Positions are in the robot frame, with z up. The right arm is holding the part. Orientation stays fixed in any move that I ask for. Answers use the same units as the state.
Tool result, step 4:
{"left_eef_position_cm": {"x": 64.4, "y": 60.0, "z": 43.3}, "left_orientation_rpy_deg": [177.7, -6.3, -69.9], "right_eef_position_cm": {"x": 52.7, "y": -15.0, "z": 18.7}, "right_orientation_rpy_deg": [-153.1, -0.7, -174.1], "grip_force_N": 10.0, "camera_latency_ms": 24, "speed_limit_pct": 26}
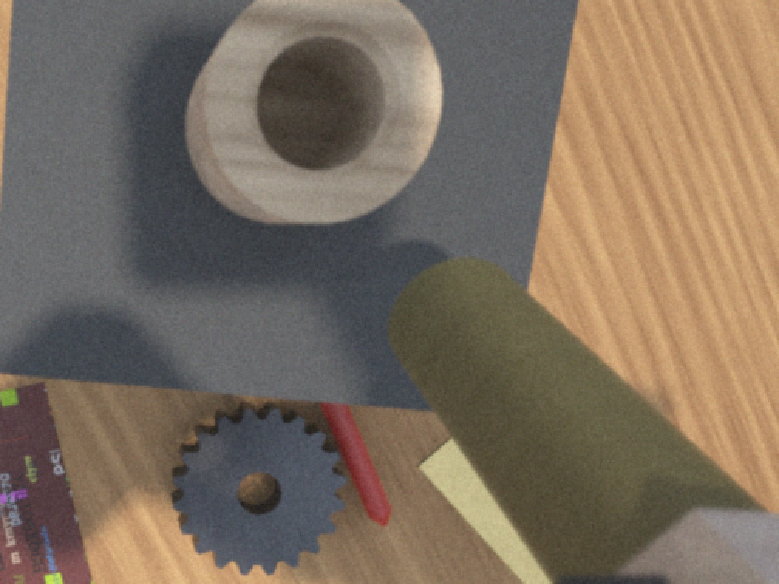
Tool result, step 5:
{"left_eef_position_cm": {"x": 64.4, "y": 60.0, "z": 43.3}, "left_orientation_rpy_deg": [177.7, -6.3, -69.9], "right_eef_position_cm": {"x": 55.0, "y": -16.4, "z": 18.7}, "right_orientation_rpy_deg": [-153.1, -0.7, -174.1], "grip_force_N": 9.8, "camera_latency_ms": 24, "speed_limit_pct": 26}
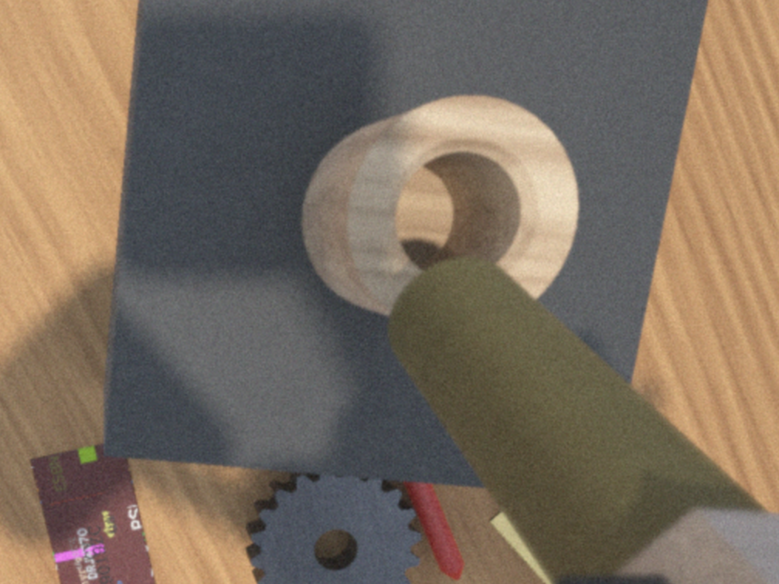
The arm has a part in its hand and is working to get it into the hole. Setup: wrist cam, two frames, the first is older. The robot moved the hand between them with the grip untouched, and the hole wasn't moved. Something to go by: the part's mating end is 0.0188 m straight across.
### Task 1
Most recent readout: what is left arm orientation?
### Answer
[177.7, -6.3, -69.9]
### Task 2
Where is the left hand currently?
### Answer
{"x": 64.4, "y": 60.0, "z": 43.3}
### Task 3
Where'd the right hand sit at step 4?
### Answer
{"x": 52.7, "y": -15.0, "z": 18.7}
